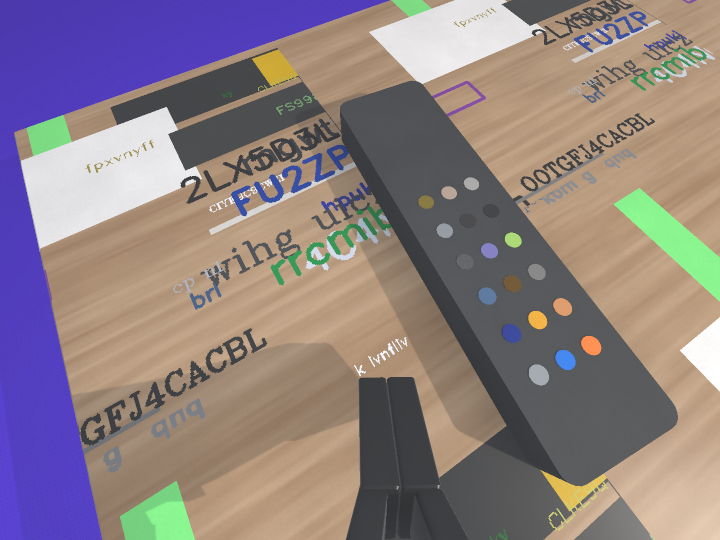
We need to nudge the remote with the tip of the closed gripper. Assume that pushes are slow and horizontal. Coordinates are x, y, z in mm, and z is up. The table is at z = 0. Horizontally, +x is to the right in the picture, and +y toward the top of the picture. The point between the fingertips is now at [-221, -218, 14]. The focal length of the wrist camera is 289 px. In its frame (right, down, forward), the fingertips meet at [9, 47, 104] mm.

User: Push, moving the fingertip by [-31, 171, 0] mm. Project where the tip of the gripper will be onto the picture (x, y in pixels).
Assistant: [322, 76]

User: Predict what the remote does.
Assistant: It slides along with almost no turn.

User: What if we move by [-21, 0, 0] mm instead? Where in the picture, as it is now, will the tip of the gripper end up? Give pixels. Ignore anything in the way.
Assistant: [326, 400]
